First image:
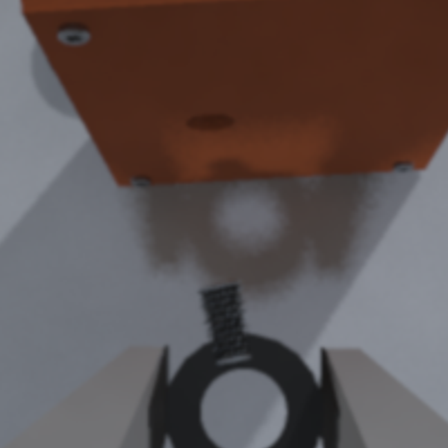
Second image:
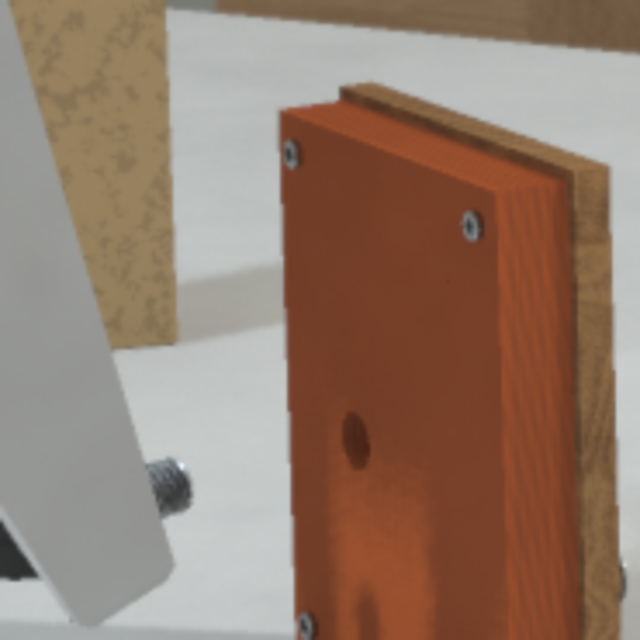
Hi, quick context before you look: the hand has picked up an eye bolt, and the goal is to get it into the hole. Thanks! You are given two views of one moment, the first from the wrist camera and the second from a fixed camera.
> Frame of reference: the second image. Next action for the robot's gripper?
Tilt the eye bolt's tail end 6.8 degrees toward the top of the picture and 6.5 degrees away from the viewer, pivoting on its tip. Shift the eye bolt 1.4 mm toward the top of the picture. Then guide it straight in.
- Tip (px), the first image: [218, 285]
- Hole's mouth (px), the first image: [210, 122]
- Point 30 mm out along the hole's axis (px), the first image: [219, 296]
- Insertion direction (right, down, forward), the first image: [-0.05, -0.99, 0.10]
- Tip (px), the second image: [178, 483]
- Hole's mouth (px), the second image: [355, 441]
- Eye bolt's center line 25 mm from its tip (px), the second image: [26, 533]
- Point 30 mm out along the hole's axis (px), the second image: [164, 476]
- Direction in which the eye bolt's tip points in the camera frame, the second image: [0.79, -0.16, 0.59]
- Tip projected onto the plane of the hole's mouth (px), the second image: [355, 451]
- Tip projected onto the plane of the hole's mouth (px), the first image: [210, 125]
